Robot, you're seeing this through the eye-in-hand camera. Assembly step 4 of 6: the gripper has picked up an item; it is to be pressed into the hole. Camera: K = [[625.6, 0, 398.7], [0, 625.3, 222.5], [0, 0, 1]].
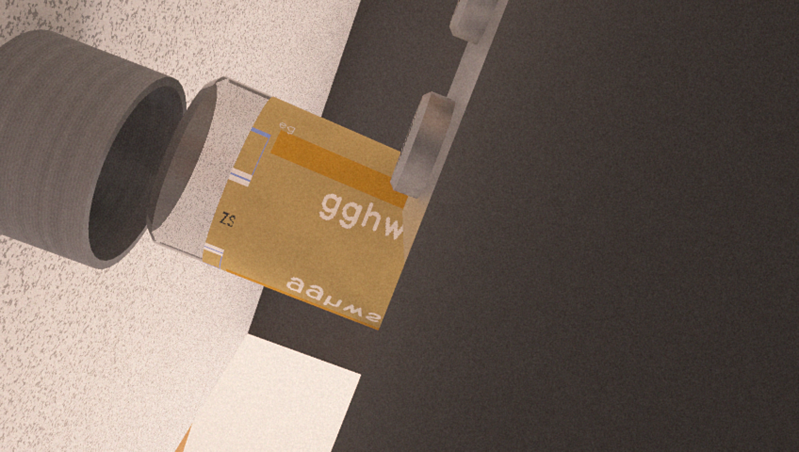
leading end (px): (184, 156)
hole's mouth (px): (140, 174)
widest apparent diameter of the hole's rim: 187 px
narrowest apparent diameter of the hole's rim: 67 px
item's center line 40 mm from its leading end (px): (358, 228)
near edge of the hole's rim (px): (103, 163)
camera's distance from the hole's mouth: 14.5 cm
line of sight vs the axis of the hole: 70.8 deg
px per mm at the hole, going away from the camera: 1.7
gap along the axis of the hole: 0.008 m
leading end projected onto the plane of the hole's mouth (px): (149, 143)
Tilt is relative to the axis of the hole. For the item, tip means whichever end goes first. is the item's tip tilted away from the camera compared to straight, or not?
no
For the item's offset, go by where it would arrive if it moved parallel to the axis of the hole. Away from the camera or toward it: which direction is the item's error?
Toward the camera.
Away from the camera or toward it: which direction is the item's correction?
Away from the camera.
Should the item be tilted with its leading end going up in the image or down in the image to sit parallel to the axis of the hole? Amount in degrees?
down, 1.7 deg
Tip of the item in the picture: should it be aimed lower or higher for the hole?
lower
